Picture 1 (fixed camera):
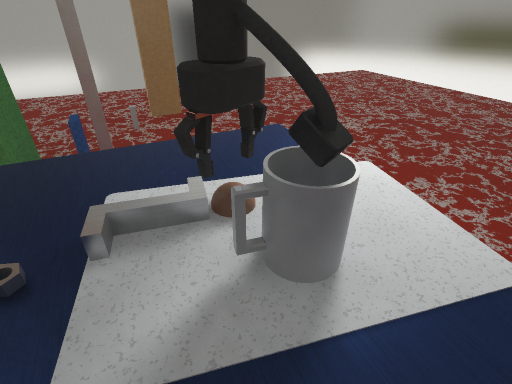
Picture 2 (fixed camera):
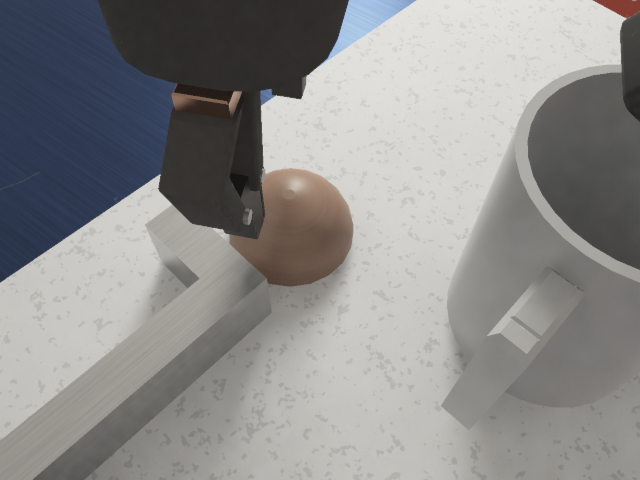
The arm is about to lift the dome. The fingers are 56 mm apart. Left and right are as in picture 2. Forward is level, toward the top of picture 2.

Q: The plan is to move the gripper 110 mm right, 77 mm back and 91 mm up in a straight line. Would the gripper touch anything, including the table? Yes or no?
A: No
